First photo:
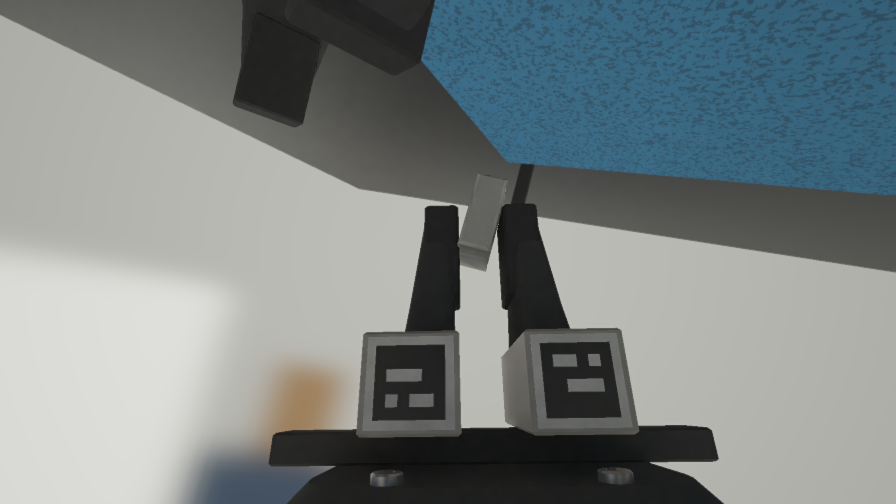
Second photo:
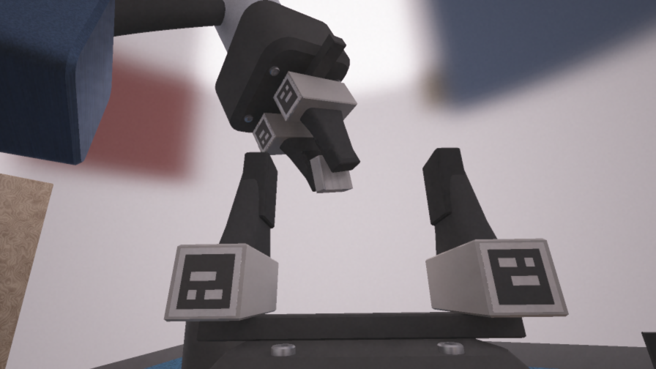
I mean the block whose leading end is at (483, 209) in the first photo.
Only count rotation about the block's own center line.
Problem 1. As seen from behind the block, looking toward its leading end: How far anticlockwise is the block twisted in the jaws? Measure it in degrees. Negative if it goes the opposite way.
17

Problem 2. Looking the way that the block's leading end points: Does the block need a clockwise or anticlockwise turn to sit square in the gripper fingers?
clockwise

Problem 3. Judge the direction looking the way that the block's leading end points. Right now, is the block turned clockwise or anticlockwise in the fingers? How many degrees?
anticlockwise, 17°

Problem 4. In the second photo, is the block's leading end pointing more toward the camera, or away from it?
toward

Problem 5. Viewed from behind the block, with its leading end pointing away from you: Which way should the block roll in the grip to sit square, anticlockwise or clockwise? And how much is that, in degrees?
clockwise, 17°
